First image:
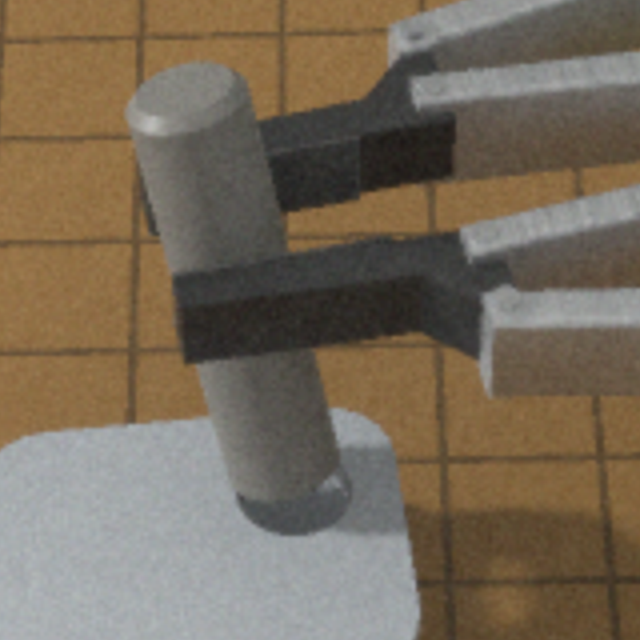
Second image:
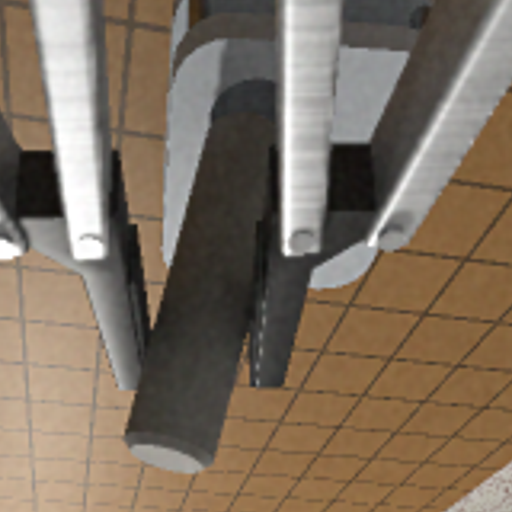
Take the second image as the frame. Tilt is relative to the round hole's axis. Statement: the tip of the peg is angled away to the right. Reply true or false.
true
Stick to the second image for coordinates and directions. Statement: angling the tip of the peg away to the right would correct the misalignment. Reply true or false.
false
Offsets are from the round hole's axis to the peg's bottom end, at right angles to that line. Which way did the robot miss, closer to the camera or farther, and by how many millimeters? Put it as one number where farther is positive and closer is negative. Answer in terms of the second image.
+1.3 mm
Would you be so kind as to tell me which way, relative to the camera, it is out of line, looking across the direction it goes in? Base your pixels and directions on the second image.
Away from the camera
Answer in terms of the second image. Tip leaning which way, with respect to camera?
Toward the camera.
